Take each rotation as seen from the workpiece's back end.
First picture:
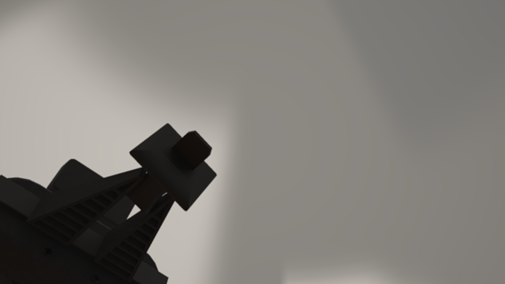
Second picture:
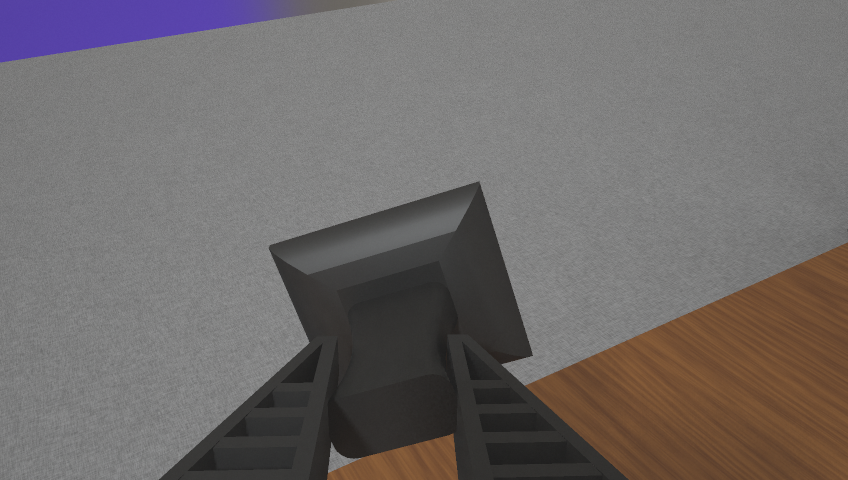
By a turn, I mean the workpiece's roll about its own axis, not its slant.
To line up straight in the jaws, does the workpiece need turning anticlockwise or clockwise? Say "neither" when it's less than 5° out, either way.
clockwise

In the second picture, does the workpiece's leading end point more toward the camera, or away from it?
away

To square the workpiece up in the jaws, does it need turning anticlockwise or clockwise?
clockwise
